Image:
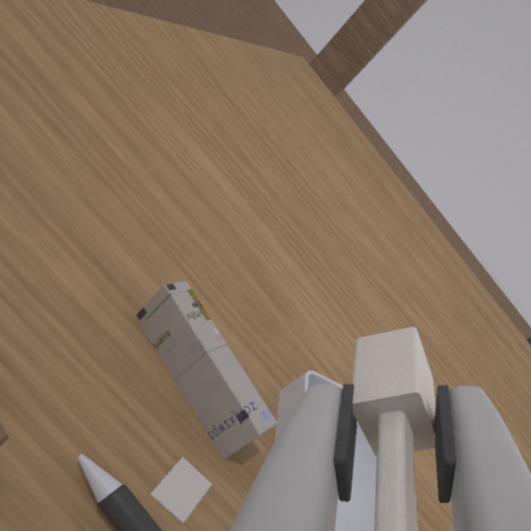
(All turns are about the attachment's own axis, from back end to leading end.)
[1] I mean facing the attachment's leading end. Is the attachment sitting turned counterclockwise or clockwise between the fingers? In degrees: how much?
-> 15.7 degrees clockwise
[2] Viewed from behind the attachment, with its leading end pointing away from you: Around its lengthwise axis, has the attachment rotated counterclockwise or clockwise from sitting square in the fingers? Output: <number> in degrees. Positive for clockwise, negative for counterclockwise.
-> -15.7
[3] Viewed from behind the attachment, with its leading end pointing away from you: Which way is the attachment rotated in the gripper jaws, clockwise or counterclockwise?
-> Counterclockwise
